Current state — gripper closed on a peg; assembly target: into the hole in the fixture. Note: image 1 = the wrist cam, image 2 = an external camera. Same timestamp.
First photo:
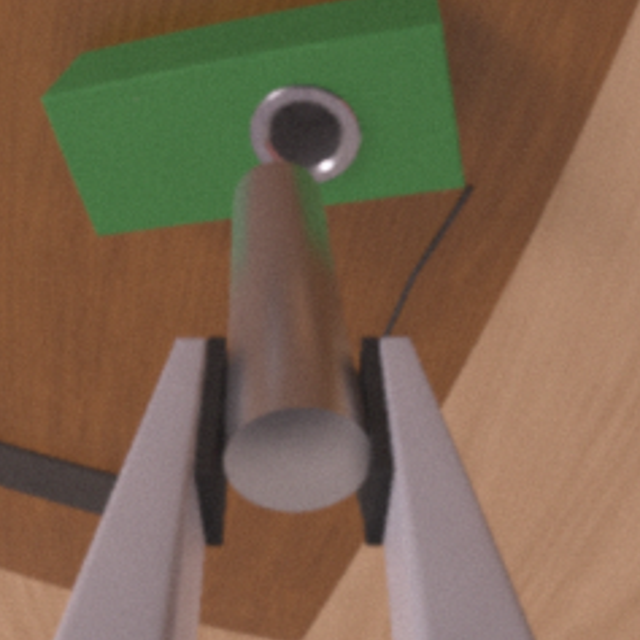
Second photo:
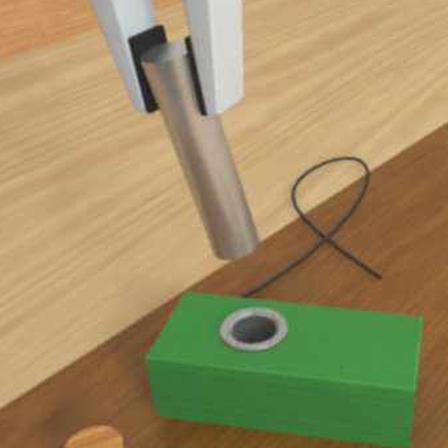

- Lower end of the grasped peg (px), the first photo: (277, 201)
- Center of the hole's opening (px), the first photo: (304, 137)
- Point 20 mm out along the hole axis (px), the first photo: (294, 184)
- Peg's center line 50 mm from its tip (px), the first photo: (292, 383)
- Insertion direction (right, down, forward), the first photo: [0.10, -0.56, 0.82]
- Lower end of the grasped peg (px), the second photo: (236, 245)
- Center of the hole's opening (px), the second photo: (253, 327)
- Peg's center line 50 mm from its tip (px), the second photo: (185, 98)
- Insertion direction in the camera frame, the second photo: [0.00, 0.82, 0.58]
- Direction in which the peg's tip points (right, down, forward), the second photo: [0.20, 0.76, 0.62]
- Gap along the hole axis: 39.4 mm
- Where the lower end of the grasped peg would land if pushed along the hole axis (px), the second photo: (245, 341)
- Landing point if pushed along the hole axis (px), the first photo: (300, 104)

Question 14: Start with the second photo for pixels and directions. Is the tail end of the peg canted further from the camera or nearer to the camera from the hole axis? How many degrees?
Nearer, 2°

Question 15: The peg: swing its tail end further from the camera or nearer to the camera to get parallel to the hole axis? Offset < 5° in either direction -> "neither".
neither

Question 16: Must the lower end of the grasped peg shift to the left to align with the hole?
No

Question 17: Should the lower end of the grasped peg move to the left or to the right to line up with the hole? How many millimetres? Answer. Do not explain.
Right, 3.5 mm

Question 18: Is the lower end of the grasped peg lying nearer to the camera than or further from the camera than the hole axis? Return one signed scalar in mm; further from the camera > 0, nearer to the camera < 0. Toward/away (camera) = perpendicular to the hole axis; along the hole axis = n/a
-7.4

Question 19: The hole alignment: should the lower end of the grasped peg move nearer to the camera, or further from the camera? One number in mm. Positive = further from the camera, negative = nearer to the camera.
7.4

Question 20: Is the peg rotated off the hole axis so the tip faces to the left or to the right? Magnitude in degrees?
Right, 12°

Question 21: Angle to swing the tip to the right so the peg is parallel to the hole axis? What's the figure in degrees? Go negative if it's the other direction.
-12
